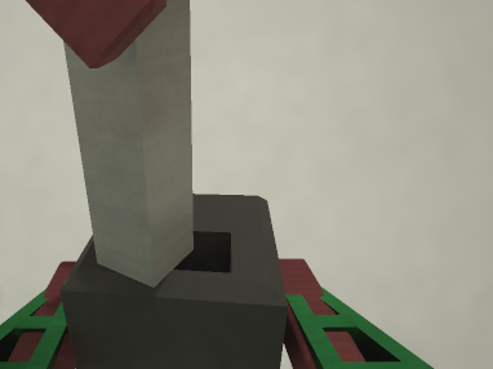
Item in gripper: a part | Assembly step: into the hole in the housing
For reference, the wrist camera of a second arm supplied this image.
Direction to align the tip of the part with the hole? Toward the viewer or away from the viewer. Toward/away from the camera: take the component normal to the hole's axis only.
away
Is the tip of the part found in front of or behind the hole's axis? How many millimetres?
in front, 1.6 mm
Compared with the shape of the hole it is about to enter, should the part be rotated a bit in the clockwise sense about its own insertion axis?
No
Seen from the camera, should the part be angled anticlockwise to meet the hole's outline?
Yes
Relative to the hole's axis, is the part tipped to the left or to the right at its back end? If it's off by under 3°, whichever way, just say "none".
none
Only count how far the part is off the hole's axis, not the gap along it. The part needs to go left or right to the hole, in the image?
Right
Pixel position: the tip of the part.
[146, 256]
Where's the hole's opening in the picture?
[196, 249]
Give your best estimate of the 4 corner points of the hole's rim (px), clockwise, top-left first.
[167, 229], [231, 232], [231, 273], [157, 268]
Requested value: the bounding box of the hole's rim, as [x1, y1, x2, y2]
[157, 229, 231, 273]
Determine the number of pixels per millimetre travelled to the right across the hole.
5.6
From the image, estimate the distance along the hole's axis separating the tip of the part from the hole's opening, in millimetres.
0.2 mm
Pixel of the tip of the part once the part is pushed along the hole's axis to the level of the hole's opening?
[146, 256]
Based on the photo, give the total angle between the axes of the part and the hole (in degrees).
0°
